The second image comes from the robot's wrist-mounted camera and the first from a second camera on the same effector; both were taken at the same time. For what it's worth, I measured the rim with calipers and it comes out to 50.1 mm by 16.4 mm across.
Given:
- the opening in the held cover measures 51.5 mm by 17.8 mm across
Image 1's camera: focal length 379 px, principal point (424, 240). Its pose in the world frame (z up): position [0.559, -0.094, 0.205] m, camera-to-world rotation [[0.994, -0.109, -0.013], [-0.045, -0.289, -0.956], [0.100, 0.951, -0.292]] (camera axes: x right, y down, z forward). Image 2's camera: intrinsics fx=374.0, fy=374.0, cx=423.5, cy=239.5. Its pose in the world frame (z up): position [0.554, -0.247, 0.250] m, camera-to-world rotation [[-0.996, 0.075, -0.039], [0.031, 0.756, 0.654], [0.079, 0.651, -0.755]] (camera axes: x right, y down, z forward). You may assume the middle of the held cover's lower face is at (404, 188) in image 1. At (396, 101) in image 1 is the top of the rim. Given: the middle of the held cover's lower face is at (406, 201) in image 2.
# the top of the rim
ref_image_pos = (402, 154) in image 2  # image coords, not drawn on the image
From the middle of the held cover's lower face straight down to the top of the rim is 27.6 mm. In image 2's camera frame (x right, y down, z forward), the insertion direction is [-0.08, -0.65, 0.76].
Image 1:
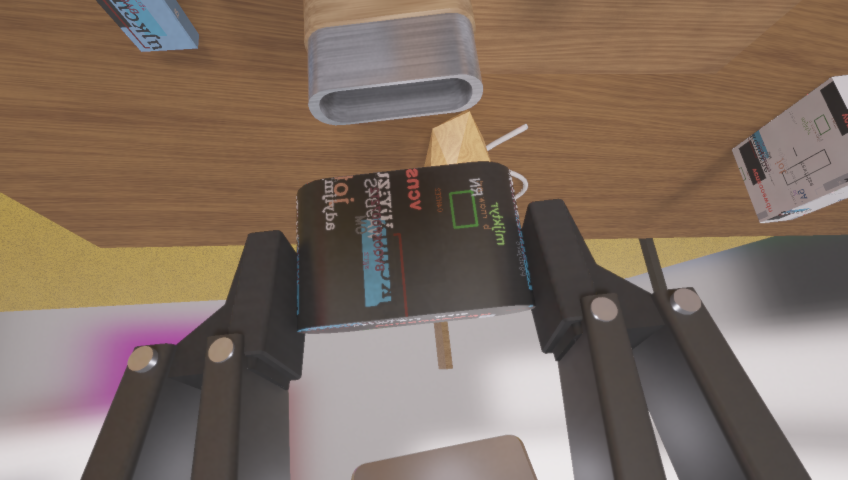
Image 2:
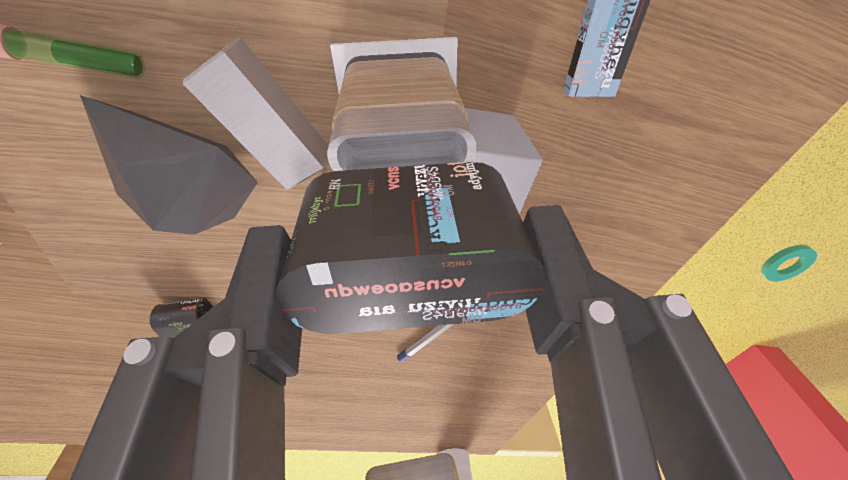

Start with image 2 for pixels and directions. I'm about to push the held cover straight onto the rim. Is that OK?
Yes. It's lined up and straight, so guide it straight on.

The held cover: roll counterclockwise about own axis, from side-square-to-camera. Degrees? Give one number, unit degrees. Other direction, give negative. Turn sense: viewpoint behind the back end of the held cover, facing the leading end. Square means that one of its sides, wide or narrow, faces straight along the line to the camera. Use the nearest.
0
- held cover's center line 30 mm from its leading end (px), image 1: (415, 301)
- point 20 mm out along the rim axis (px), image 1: (402, 163)
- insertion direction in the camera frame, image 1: [-0.10, -0.95, 0.29]
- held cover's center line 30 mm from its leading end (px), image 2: (412, 278)
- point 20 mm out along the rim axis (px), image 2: (405, 186)
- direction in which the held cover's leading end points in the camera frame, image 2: [-0.08, -0.65, 0.76]
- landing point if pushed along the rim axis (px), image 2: (402, 154)
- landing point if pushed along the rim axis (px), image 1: (396, 101)

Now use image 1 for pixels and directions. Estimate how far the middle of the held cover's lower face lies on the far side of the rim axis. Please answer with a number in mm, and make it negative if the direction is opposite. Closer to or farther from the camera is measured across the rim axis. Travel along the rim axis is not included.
0
